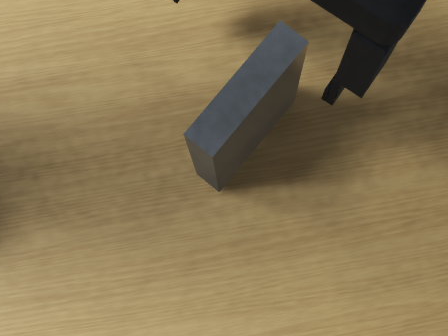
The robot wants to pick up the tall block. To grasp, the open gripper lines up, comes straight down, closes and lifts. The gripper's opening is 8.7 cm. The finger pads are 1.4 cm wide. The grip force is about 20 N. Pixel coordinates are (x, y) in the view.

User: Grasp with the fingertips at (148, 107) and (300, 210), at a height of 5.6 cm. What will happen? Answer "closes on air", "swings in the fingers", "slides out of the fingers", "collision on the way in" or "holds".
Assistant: holds
